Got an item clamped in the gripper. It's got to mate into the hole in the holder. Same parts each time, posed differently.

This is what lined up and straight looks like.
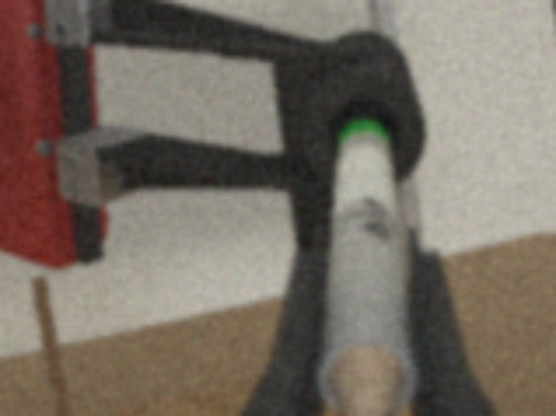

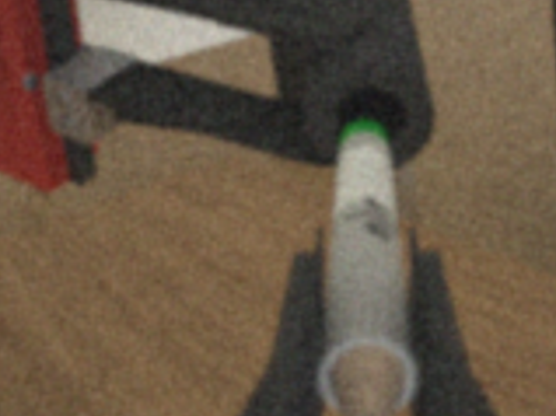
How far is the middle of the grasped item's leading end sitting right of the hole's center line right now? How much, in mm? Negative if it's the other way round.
-2

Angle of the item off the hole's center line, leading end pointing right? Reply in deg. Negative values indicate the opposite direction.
1

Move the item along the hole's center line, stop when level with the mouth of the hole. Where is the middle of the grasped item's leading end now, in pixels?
[363, 131]

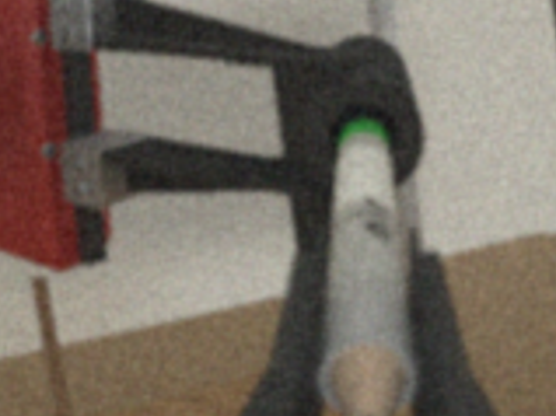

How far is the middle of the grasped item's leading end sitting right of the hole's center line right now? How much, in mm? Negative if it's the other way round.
0

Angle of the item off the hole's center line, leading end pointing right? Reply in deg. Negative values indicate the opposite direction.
0

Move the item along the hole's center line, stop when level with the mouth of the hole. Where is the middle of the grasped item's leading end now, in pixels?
[363, 130]

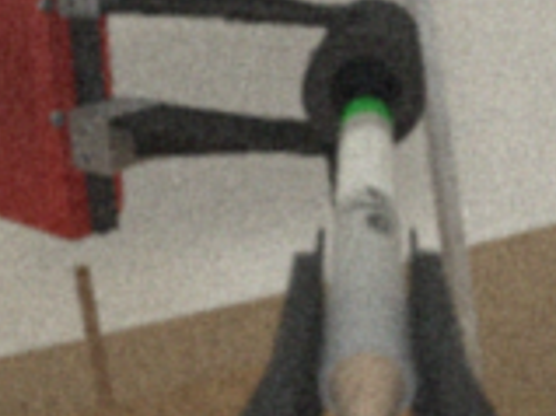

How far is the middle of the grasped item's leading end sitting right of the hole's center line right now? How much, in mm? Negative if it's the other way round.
1

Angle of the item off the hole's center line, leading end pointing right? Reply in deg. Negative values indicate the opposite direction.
-2

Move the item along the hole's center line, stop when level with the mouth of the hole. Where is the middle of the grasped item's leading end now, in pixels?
[368, 111]

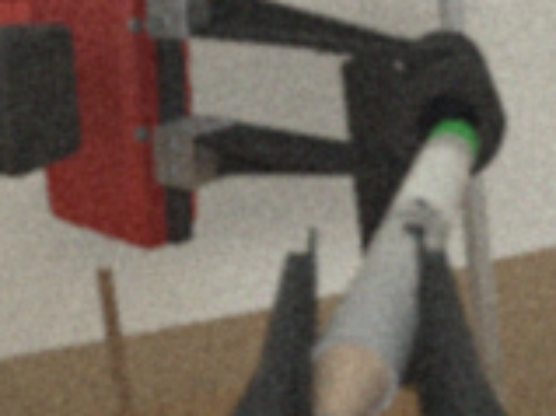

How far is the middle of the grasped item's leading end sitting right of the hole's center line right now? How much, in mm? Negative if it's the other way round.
1

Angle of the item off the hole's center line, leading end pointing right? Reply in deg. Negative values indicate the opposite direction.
8

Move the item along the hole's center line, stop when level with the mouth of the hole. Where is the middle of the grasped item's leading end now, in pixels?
[451, 117]

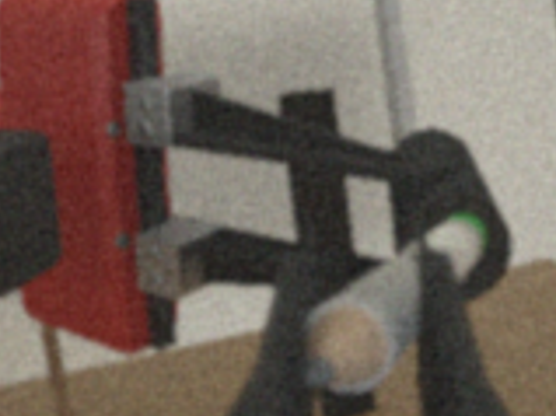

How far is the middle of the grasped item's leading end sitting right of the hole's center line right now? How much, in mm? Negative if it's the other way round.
3

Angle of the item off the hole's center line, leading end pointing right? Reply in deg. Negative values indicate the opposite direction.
9

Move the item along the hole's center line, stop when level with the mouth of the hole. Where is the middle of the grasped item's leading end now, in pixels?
[456, 214]
